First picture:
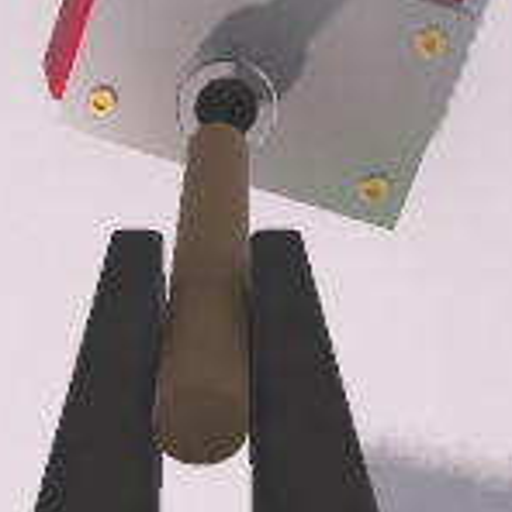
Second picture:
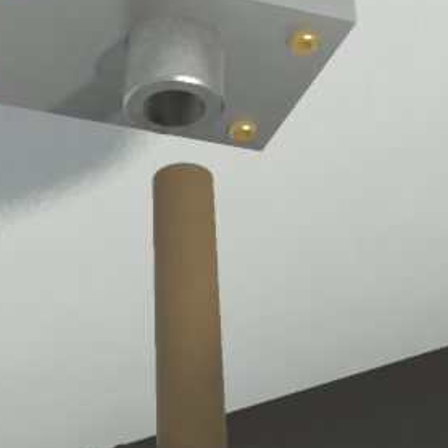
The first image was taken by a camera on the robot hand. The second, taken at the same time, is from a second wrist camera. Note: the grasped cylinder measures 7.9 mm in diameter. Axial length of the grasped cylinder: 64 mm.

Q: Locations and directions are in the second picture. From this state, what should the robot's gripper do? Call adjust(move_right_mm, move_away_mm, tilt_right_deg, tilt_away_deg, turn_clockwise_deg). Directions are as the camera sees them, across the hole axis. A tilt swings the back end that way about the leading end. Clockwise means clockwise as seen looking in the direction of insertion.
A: adjust(-1.3, 2.3, -2, 3, 0)

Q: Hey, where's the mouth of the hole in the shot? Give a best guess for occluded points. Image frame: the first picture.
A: [226, 108]

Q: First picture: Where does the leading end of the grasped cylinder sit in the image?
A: [217, 151]

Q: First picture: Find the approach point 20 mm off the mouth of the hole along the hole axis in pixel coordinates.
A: [229, 150]

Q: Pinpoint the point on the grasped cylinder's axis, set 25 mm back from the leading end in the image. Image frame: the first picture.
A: [212, 230]

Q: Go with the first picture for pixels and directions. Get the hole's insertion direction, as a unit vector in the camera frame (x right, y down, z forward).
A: [0.02, -0.17, 0.99]

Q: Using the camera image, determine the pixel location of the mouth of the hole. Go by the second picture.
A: [173, 108]

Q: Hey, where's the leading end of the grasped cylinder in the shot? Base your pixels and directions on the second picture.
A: [182, 180]

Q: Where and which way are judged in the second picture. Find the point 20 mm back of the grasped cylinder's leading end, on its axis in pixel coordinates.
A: [187, 318]

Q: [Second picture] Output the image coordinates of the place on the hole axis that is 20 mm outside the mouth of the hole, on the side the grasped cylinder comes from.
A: [172, 238]

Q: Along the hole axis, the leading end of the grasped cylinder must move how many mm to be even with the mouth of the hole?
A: 12.7 mm

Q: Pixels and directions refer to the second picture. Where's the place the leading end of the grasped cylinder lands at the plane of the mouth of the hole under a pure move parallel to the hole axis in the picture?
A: [183, 99]

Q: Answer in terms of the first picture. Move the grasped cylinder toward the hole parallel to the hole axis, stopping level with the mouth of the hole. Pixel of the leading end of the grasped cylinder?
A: [217, 124]
